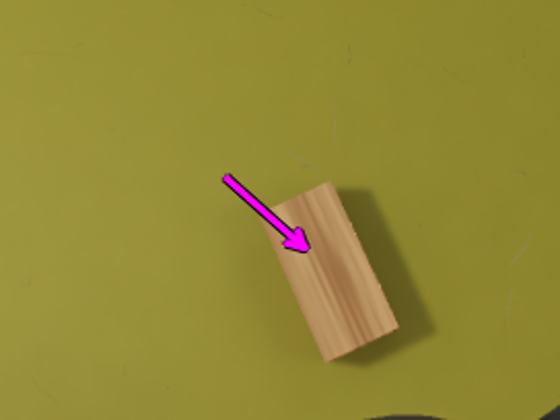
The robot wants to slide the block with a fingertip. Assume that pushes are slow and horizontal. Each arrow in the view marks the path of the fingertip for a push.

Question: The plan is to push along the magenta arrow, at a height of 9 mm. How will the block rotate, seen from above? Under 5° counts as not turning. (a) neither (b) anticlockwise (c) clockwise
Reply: a
